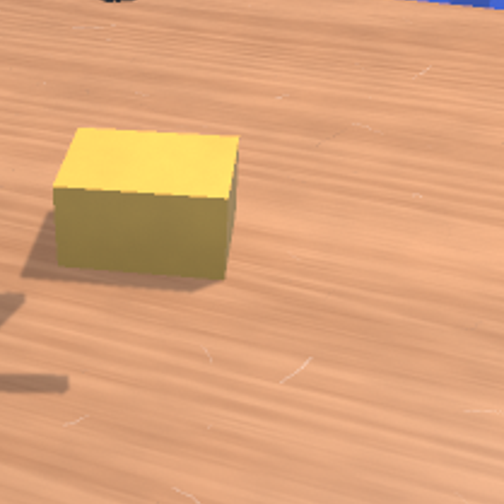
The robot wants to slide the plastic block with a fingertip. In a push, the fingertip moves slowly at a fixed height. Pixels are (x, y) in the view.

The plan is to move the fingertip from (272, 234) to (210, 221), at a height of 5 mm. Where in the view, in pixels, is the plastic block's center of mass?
(148, 201)

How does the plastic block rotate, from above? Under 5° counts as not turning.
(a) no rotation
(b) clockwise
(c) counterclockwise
c
